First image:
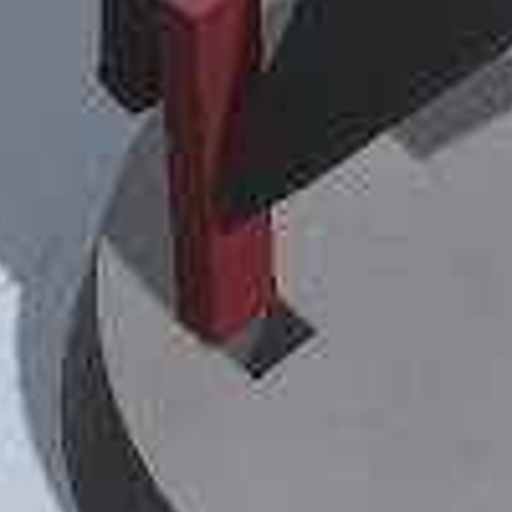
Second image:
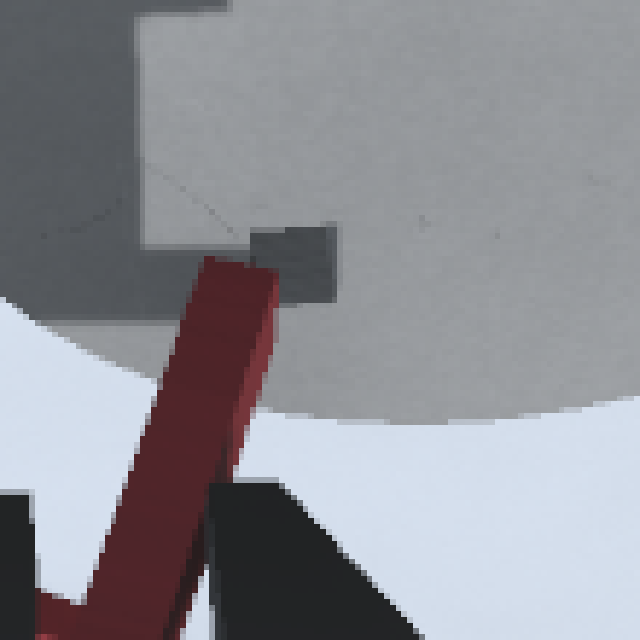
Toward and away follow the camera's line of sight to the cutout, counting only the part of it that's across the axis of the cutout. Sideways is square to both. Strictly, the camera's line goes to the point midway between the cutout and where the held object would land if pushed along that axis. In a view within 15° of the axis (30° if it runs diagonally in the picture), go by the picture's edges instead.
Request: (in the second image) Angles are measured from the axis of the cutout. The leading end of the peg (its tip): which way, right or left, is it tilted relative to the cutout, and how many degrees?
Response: Right, 19.2°
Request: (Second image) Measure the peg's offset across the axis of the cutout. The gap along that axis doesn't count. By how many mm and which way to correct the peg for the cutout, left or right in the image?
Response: 3 mm right
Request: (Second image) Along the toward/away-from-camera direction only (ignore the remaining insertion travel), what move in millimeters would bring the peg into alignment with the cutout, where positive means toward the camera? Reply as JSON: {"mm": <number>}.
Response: {"mm": 1}
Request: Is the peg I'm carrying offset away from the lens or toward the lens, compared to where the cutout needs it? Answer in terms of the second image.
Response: It's offset away from the lens.
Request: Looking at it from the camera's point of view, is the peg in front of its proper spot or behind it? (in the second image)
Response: behind
